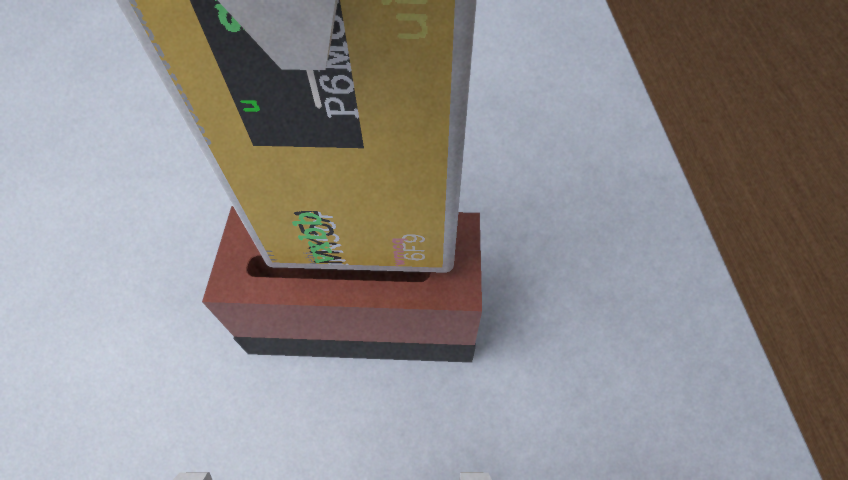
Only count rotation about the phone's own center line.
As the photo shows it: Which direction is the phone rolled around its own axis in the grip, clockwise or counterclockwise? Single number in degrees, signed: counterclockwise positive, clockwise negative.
0
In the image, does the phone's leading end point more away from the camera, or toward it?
away
